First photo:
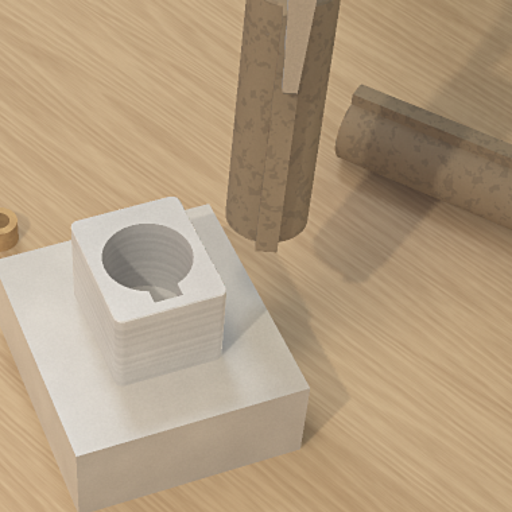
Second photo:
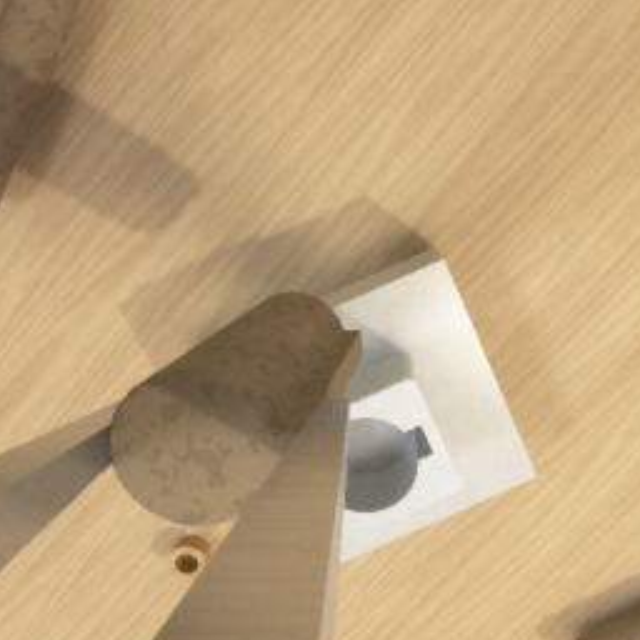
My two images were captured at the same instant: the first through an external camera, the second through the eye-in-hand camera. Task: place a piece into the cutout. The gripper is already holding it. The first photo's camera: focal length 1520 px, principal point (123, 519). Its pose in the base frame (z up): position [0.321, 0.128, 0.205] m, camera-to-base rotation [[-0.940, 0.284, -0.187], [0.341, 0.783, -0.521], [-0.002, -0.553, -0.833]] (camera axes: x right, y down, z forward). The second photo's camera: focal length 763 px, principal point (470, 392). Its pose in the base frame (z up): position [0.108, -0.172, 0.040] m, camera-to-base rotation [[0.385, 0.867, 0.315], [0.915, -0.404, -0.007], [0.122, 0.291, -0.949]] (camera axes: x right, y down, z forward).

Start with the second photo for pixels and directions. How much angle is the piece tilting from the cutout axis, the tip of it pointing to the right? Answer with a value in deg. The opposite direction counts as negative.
6
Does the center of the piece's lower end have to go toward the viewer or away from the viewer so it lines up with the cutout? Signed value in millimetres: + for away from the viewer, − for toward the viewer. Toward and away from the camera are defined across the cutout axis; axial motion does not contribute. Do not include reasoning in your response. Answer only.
36
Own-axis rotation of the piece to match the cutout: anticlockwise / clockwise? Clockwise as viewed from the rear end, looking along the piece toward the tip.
Anticlockwise
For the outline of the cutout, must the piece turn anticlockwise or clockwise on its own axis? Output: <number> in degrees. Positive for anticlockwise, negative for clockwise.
24
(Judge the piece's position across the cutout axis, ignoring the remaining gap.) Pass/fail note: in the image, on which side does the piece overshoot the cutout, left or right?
Left
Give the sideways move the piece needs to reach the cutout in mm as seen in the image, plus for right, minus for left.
+26 mm
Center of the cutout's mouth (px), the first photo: (147, 256)
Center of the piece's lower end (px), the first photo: (266, 216)
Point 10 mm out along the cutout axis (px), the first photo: (148, 236)
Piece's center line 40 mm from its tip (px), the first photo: (278, 121)
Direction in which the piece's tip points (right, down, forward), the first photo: [-0.02, 0.63, 0.77]
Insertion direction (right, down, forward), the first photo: [0.00, 0.55, 0.83]
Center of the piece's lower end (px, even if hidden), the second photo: (296, 341)
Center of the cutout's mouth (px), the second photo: (366, 466)
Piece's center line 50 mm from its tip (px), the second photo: (251, 387)
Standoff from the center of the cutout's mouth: 2 mm
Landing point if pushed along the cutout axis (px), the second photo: (296, 339)
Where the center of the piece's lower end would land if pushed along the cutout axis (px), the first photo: (265, 222)
